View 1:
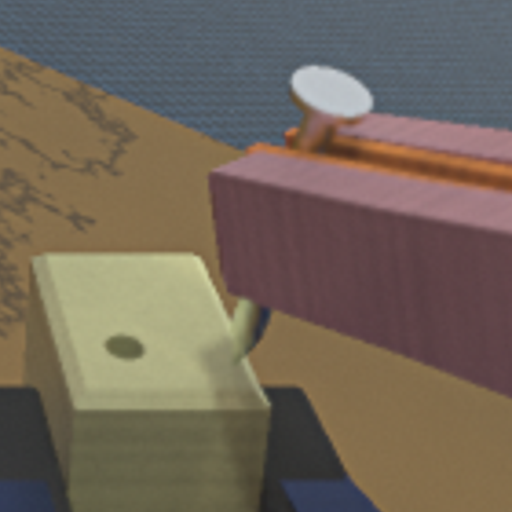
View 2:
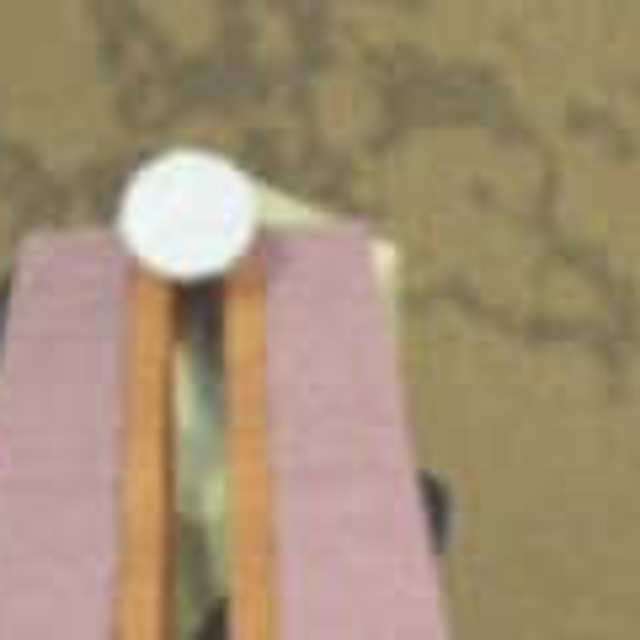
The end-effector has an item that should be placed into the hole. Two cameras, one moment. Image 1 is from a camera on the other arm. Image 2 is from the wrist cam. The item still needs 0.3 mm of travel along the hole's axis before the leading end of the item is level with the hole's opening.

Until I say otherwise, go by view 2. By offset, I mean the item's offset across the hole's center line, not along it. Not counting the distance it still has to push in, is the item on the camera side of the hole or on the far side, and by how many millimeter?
On the camera side, 7.9 mm.
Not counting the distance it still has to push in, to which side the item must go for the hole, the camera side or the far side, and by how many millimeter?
To the far side, 7.9 mm.
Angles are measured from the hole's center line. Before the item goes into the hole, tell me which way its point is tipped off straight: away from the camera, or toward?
Away
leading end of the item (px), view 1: [235, 364]
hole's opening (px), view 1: [124, 347]
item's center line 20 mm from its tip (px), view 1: [295, 192]
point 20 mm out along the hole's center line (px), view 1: [141, 152]
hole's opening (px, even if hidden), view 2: [114, 344]
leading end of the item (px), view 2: [214, 444]
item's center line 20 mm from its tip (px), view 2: [199, 304]
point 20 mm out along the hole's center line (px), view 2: [91, 134]
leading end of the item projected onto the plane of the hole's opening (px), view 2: [214, 447]
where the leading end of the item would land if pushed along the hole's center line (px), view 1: [234, 367]
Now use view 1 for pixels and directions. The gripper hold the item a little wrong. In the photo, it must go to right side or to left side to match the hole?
Left side
